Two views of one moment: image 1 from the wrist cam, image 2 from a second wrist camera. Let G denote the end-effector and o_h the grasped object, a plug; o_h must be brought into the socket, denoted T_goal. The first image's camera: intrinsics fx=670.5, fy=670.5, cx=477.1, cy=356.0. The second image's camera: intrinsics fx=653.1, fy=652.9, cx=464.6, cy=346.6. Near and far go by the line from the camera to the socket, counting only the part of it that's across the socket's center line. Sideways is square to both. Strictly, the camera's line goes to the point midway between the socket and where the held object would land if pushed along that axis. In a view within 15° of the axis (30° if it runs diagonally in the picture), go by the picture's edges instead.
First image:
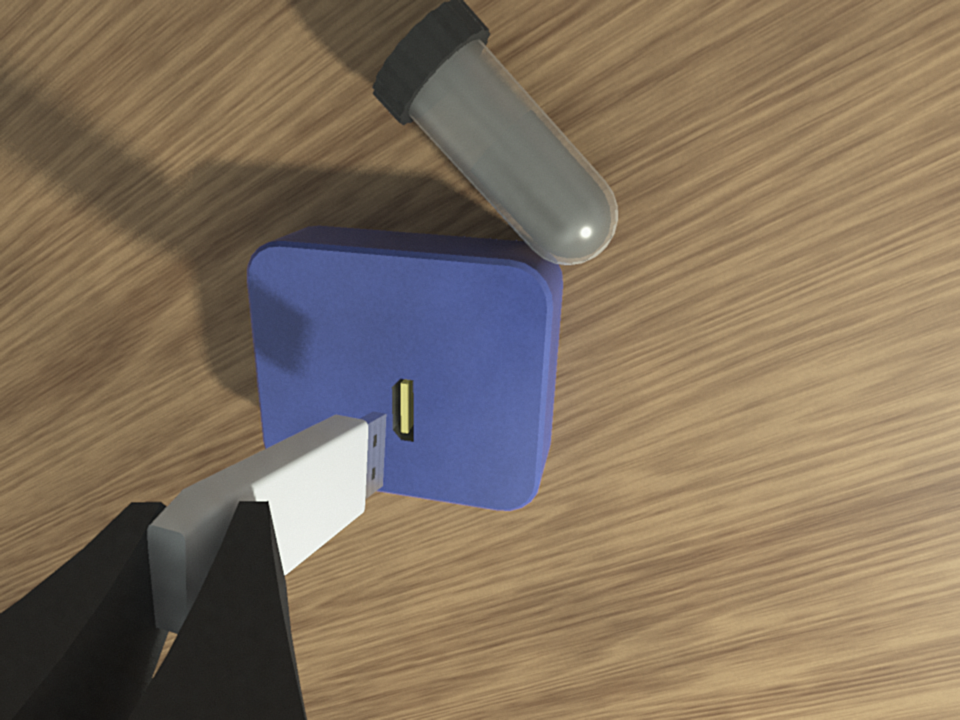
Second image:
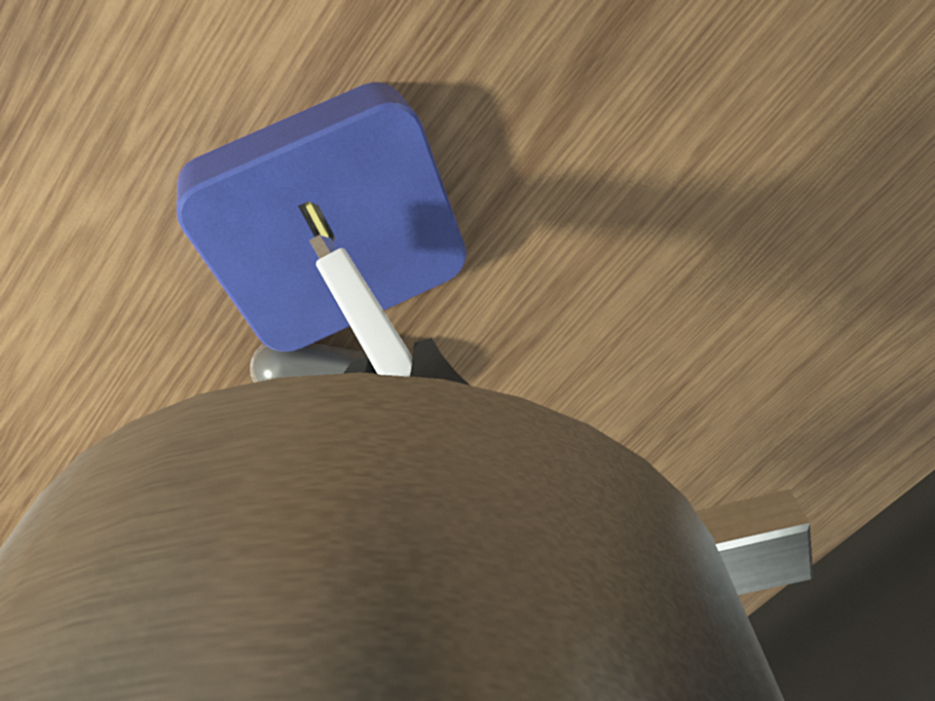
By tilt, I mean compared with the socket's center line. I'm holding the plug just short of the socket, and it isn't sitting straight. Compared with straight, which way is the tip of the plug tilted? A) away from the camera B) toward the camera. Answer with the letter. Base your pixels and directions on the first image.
A

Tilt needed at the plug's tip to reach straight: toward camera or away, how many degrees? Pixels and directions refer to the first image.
Toward, 4°

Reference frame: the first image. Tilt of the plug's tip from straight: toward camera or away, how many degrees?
Away, 4°

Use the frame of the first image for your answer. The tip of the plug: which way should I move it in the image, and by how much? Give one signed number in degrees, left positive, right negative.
11°

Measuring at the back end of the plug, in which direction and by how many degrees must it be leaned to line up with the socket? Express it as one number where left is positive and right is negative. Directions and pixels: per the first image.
-11°
